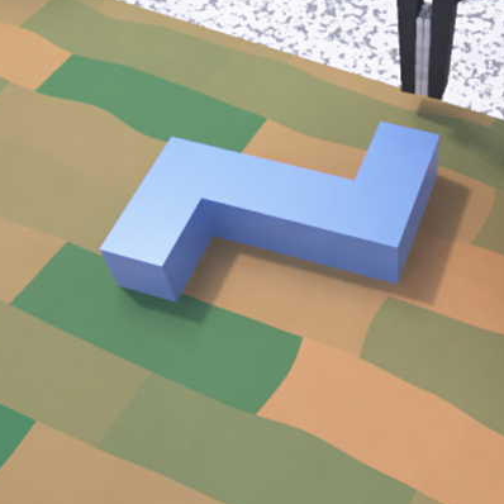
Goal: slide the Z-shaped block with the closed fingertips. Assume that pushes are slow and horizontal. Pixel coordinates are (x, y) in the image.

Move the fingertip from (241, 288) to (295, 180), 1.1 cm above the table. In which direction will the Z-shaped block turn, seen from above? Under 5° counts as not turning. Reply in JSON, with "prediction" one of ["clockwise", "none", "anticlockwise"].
{"prediction": "none"}
